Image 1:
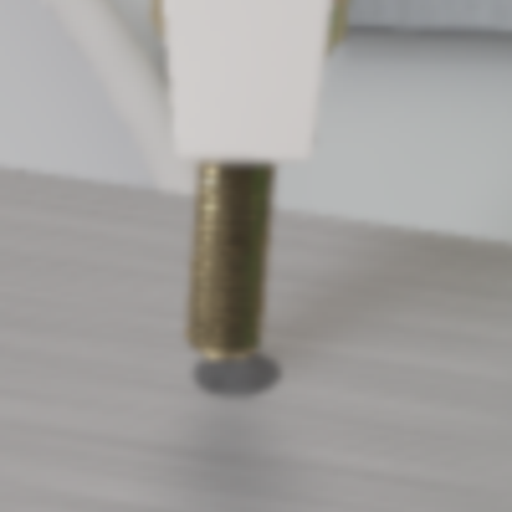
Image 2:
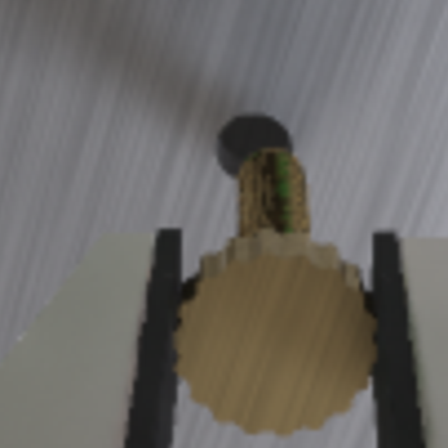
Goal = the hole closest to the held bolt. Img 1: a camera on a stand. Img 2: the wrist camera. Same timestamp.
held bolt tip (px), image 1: [223, 340]
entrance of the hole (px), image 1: [236, 373]
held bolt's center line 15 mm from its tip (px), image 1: [237, 168]
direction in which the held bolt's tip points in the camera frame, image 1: [-0.10, 0.82, 0.56]
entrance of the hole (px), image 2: [253, 149]
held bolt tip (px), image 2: [272, 178]
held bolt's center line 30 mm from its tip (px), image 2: [275, 339]
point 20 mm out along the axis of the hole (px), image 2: [249, 260]
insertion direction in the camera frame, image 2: [0.00, -0.34, 0.94]
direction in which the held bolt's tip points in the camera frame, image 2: [-0.02, -0.26, 0.96]
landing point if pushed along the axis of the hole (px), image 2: [272, 158]
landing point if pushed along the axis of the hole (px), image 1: [224, 385]

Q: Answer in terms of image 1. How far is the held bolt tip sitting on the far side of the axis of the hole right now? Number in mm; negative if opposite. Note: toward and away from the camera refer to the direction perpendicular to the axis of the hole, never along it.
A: -1.7

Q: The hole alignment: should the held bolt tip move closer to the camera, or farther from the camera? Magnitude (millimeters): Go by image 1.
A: farther, 1.7 mm

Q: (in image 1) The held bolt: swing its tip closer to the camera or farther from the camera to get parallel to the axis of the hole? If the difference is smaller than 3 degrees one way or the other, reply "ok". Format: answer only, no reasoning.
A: ok

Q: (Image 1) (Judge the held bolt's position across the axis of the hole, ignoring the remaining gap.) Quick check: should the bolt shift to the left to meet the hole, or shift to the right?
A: It should shift to the right.

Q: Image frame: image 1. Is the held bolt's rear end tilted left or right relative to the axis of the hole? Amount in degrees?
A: right, 5 degrees

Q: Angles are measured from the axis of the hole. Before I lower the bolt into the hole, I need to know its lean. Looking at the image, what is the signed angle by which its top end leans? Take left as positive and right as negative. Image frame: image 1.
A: -5°
